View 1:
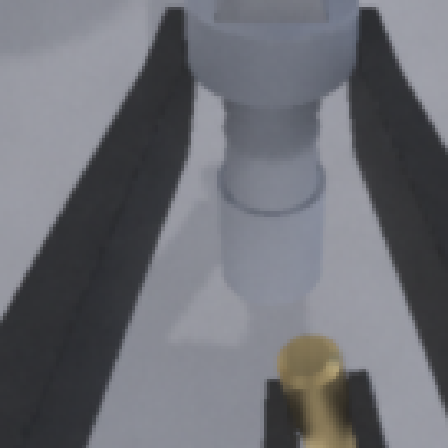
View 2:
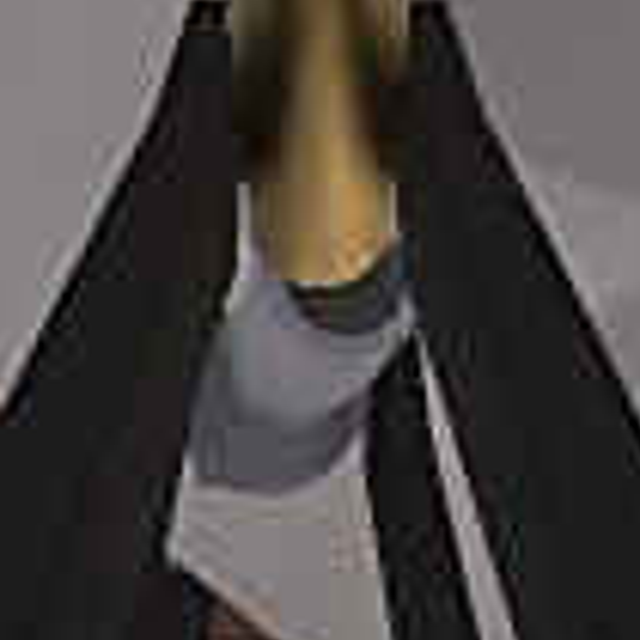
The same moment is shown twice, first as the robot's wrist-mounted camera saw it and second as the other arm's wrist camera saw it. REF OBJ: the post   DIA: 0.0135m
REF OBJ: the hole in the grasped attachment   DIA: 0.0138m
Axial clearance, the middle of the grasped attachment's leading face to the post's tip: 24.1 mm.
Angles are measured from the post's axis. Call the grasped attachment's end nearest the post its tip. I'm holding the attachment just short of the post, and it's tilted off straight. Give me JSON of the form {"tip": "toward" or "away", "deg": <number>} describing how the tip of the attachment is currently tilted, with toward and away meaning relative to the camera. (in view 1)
{"tip": "toward", "deg": 2}
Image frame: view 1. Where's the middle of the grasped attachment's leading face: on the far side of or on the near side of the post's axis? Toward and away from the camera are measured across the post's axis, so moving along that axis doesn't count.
Far side
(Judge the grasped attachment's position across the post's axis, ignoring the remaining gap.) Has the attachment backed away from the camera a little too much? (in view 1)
Yes
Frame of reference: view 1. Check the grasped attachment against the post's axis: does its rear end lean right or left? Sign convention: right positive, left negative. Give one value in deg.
11
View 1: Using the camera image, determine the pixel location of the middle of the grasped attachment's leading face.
(271, 268)
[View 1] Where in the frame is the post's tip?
(307, 356)
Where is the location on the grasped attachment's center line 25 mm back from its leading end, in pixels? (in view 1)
(271, 170)
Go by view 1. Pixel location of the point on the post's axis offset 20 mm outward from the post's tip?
(291, 300)
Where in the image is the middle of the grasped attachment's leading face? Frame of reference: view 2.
(345, 276)
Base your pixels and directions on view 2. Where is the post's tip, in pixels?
(319, 228)
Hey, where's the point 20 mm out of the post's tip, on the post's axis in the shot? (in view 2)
(319, 305)
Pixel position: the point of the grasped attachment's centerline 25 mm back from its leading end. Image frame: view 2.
(306, 339)
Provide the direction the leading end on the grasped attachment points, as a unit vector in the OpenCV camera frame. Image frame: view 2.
[0.18, -0.43, -0.88]
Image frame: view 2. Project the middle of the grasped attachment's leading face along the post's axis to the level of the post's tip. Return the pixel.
(349, 181)
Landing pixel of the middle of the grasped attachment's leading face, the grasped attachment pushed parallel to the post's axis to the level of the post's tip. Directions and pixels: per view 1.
(292, 337)
